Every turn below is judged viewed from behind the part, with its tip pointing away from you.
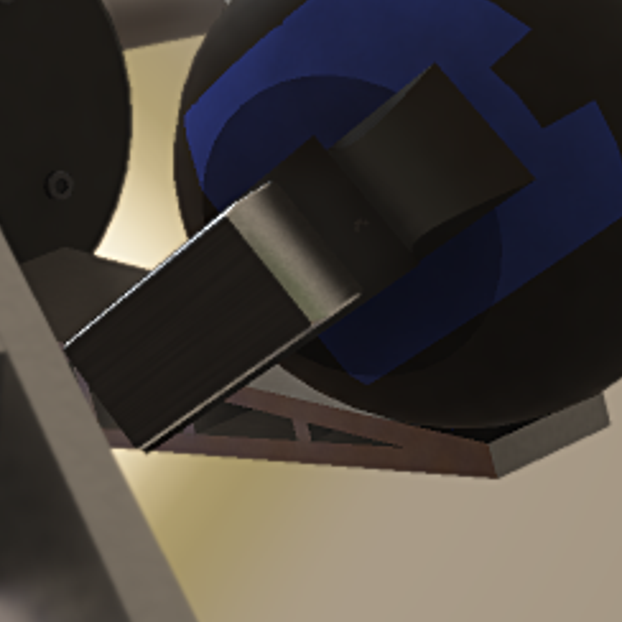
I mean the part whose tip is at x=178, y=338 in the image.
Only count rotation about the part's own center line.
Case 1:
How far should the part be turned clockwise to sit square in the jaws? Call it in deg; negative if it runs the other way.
-29
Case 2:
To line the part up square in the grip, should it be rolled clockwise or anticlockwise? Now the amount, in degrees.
29° anticlockwise
